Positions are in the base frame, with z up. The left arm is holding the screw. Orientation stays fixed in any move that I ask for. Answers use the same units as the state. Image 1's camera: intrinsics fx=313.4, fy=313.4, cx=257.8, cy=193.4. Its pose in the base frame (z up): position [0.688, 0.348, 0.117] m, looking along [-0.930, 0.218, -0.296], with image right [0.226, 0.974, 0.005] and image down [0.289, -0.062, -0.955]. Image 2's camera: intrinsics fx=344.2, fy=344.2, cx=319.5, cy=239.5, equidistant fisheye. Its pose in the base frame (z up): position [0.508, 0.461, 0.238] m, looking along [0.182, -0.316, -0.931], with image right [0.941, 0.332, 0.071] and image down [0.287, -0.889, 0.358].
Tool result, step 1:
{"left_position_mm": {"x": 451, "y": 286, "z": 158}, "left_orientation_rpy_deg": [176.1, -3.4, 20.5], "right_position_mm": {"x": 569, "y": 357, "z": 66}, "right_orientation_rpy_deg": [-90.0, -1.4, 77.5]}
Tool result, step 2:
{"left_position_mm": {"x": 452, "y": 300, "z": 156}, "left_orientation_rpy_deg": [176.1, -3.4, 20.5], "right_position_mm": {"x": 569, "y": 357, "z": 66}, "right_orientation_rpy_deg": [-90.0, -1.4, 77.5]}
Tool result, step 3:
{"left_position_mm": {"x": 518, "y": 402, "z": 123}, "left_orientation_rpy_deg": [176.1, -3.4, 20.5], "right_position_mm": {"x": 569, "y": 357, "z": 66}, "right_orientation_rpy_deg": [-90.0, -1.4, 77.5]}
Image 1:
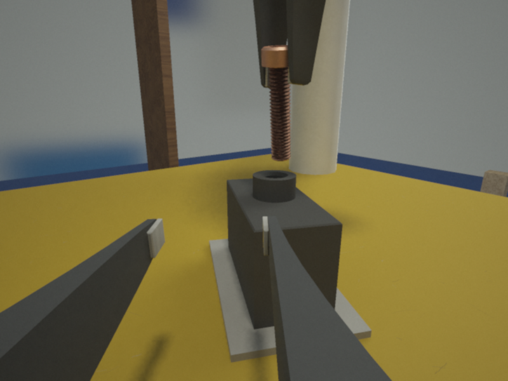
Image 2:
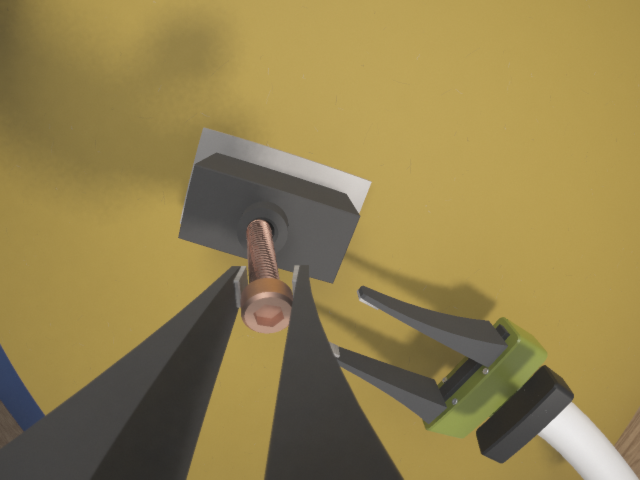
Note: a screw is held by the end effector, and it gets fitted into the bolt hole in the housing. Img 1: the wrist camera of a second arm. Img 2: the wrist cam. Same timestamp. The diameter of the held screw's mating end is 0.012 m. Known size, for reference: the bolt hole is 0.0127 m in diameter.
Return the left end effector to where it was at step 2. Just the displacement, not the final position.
{"x": -66, "y": -102, "z": 33}

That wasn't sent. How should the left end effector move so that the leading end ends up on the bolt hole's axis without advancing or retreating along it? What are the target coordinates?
{"x": 520, "y": 398, "z": 123}
